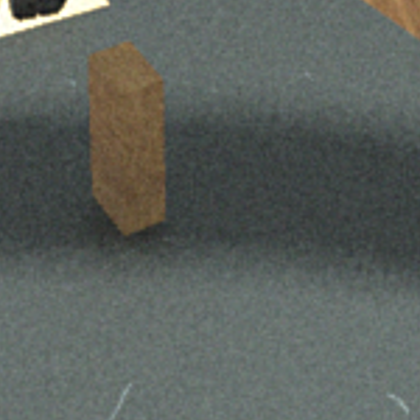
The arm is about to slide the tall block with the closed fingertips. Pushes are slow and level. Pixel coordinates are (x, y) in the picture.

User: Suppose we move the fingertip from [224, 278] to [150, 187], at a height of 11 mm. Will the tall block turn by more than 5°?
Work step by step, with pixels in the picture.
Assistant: In the picture, it goes mostly up.
The center of mass is at [126, 139]. Projected to the push's height, it's at [127, 185].
The push's line passes right of the center of mass.
Pushing up, right of the center of mass, turns it counterclockwise.
Answer: Yes.
